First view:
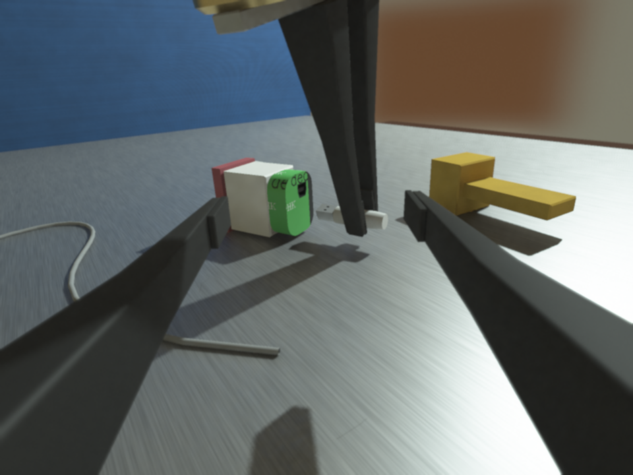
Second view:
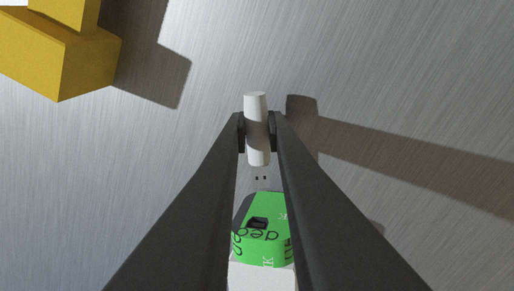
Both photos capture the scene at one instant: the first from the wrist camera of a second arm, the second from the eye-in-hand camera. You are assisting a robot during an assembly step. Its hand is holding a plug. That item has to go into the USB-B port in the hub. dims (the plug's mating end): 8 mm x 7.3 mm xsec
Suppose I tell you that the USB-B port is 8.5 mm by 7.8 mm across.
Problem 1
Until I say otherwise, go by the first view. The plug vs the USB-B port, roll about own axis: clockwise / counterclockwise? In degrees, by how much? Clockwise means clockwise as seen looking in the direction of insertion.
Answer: 14 deg counterclockwise

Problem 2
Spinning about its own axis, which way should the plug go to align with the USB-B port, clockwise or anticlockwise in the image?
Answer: It should go clockwise.

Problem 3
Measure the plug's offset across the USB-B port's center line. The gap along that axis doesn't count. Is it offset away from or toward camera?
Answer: Away

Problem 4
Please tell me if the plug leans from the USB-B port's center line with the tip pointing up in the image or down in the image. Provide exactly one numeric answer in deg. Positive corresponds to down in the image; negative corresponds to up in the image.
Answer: 1

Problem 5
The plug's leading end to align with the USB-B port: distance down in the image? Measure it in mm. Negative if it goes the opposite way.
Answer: -12.2

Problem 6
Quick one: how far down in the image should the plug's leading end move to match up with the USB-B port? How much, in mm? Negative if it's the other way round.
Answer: -12.2

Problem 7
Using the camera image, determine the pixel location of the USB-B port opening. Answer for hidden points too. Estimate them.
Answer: [302, 189]

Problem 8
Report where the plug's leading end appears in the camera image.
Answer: [319, 212]

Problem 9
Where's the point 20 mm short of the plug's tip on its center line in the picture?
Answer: [348, 216]

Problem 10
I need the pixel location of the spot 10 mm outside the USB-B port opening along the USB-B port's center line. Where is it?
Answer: [315, 191]

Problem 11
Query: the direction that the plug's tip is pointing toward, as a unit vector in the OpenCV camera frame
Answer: [-0.86, -0.16, 0.49]

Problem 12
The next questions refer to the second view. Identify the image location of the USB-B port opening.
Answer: [257, 222]

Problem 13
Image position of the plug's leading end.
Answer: [261, 185]

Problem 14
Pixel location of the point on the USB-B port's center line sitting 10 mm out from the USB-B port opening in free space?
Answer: [256, 203]

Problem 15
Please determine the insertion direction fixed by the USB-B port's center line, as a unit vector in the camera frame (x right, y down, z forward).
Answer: [0.05, 0.93, 0.37]

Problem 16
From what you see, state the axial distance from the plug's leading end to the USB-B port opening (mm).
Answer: 11.5

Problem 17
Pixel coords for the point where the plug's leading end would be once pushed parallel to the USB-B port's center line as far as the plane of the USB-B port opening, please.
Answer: [262, 206]

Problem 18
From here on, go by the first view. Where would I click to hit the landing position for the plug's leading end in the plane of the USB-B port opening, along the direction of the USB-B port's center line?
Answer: [304, 209]
